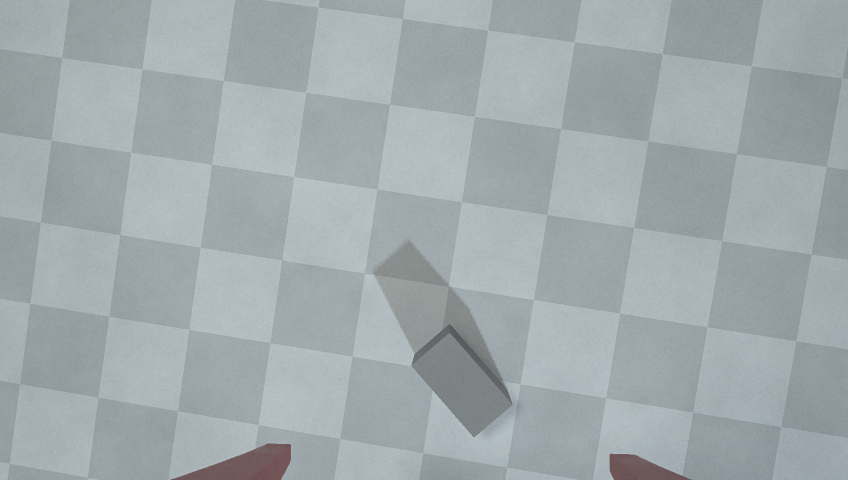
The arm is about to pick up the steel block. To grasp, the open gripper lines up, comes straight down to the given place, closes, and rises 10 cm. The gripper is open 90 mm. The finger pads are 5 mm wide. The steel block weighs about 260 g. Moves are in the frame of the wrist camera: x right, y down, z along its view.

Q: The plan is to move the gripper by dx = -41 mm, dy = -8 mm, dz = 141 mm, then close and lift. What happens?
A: A finger hits the steel block on the way in.
